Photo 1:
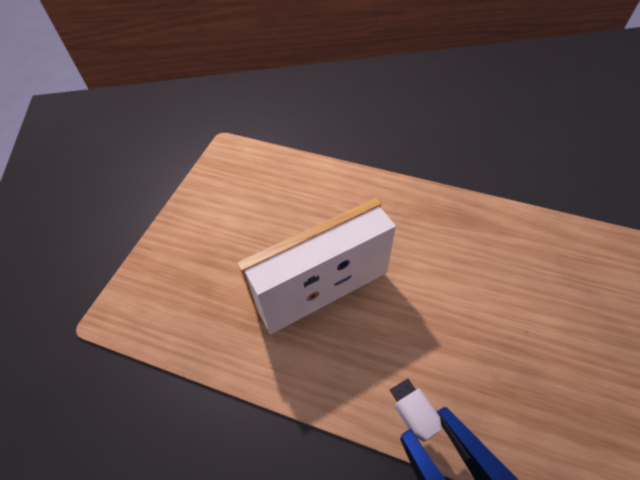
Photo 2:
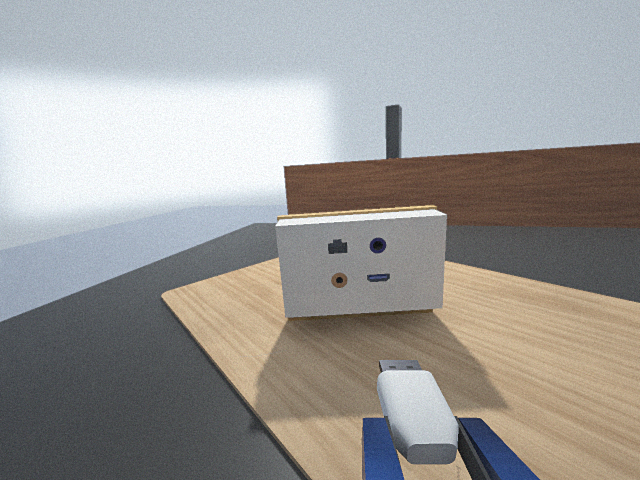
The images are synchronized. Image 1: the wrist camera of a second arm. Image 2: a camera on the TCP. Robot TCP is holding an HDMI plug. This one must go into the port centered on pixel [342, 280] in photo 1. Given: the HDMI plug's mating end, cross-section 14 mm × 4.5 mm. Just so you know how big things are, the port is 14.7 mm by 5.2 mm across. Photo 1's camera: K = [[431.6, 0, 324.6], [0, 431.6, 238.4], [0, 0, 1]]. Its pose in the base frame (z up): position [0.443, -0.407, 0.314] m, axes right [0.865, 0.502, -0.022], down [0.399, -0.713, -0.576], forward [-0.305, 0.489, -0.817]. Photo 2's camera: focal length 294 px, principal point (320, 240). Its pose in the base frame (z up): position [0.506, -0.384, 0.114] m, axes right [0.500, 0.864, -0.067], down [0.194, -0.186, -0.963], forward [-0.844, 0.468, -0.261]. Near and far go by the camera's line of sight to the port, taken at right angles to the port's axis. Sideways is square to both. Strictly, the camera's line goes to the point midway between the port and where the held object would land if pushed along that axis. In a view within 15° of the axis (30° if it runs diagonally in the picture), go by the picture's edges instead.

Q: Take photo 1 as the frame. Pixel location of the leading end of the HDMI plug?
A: (398, 384)

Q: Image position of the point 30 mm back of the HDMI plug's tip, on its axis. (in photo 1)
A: (428, 428)

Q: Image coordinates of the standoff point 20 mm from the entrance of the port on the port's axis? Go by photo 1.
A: (357, 302)

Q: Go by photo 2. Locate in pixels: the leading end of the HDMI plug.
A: (397, 364)

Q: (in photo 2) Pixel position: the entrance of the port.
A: (378, 277)

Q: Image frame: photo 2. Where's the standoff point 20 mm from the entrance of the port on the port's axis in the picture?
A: (385, 291)

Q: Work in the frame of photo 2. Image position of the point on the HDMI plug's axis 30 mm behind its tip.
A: (425, 438)

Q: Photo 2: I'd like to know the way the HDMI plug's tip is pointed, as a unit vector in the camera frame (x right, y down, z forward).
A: [0.00, -0.27, 0.96]

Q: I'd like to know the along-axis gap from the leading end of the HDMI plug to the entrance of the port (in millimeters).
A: 81.6 mm

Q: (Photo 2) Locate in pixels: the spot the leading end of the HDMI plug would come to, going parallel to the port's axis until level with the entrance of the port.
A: (365, 279)

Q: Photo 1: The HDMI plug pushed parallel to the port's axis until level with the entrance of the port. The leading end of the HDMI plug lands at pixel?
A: (332, 286)

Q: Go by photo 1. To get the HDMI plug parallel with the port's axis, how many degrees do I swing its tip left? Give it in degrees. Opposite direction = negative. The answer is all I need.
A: 0

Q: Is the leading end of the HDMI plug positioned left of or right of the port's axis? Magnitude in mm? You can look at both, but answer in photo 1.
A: Left, 8.2 mm

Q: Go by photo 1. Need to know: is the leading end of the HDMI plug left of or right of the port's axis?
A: Left
